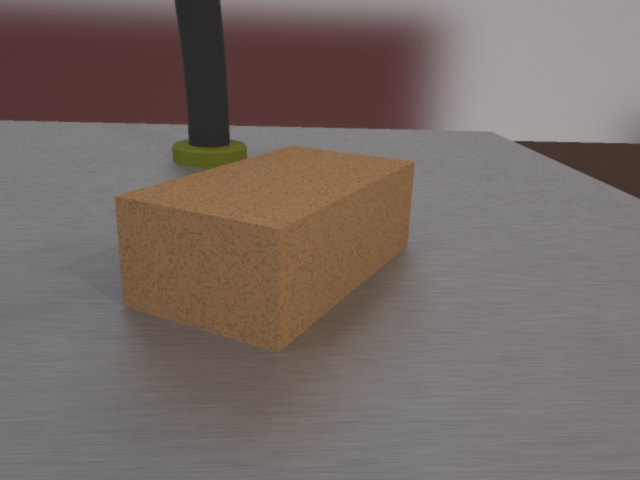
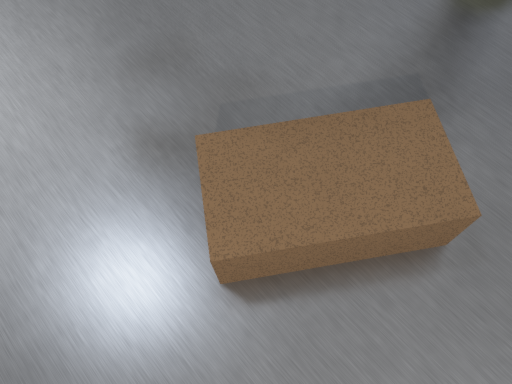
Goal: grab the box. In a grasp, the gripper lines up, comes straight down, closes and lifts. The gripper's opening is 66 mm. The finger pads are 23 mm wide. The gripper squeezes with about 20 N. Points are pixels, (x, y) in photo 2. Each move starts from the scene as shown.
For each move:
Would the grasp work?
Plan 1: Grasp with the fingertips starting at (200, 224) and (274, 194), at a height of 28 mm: No
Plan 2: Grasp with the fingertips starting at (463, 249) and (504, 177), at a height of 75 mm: No
